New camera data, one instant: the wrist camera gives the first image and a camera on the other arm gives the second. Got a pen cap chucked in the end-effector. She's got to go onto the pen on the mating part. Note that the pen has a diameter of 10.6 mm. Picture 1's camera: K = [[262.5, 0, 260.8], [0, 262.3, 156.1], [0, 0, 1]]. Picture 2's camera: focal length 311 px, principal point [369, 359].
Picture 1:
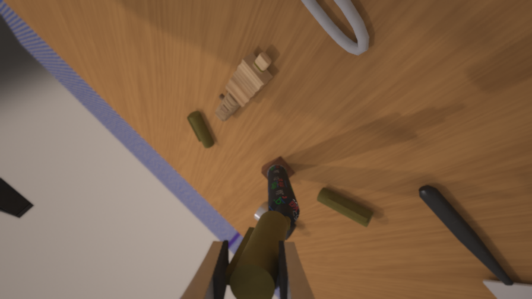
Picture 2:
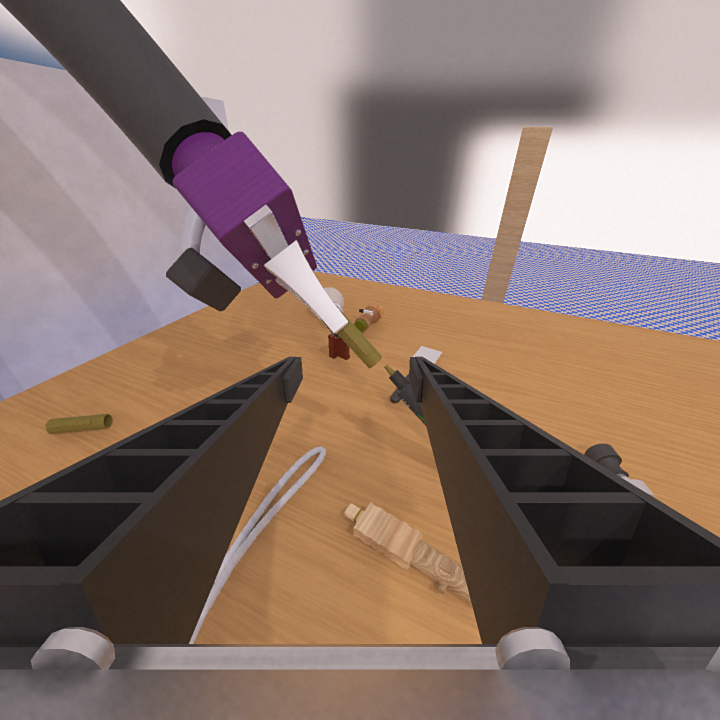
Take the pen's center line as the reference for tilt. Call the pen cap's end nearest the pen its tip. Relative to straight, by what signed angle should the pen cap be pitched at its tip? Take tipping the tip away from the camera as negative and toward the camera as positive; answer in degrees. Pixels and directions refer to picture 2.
+9°

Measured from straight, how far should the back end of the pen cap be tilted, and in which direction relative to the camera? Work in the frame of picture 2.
9°, away from the camera

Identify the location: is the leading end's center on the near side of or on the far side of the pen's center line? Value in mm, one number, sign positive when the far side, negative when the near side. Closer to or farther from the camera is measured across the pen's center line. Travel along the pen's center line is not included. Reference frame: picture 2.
-7.7

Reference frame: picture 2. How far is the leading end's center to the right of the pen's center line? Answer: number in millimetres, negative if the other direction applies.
-4.0

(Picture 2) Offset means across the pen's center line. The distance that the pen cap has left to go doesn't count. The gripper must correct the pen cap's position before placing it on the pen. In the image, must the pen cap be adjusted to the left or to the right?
To the right

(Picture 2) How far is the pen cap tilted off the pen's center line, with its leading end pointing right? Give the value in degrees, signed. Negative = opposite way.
-1

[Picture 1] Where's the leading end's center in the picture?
[273, 224]

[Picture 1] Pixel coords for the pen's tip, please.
[286, 227]

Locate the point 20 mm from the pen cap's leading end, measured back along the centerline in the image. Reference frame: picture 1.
[266, 244]

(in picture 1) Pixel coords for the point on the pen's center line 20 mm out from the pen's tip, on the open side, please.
[290, 247]

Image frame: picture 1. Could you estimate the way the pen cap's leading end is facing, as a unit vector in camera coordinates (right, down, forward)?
[0.18, -0.15, 0.97]

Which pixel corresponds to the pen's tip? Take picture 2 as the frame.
[385, 365]

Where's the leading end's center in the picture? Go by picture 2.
[375, 362]

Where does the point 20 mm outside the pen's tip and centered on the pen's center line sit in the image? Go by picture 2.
[368, 347]

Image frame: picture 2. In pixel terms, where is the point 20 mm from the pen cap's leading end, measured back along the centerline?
[358, 343]

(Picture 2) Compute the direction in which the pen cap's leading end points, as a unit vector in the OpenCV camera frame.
[0.66, 0.74, 0.14]

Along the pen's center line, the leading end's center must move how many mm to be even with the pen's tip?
7.2 mm

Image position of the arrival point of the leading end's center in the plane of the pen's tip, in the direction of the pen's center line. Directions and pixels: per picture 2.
[381, 369]

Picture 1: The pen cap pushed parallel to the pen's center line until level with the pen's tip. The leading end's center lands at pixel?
[272, 218]

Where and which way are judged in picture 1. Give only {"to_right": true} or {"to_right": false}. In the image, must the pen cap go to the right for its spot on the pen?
{"to_right": true}
